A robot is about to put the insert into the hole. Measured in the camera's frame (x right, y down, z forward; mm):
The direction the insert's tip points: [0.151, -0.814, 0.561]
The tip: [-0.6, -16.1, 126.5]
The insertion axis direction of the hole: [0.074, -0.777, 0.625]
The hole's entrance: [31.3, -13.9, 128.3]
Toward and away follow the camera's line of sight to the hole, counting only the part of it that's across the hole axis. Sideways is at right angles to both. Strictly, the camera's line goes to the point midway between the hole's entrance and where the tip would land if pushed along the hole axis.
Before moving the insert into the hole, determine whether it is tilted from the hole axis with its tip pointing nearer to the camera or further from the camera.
Nearer
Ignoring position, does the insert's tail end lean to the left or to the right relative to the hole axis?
Left
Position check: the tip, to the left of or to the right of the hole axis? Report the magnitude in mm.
Left, 31.4 mm
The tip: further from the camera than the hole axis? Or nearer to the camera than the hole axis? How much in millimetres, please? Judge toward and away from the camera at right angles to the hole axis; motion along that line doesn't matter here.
Nearer, 5.8 mm
